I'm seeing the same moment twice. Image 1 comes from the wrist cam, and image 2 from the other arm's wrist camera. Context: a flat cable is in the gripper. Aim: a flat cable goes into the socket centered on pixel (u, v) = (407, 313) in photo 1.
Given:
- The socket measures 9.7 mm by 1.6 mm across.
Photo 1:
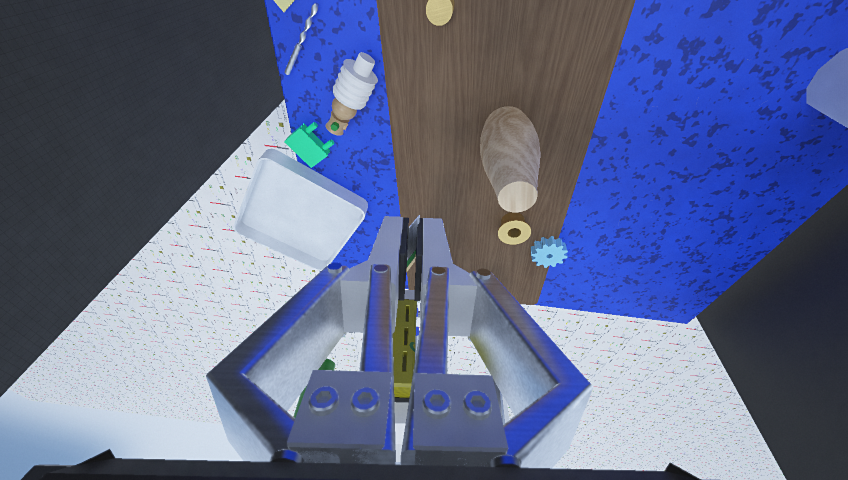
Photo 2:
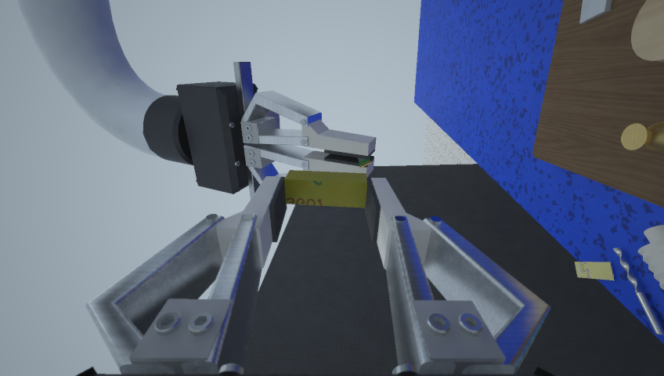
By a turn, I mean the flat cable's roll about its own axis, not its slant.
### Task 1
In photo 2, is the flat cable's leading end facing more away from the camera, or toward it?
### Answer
Toward
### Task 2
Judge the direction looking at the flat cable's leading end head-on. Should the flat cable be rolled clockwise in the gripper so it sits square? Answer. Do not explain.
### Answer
Yes
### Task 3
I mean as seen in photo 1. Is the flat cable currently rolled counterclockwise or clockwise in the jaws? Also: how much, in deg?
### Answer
Clockwise, 28 degrees
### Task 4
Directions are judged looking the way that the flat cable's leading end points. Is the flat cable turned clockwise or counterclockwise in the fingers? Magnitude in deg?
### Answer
Clockwise, 28 degrees
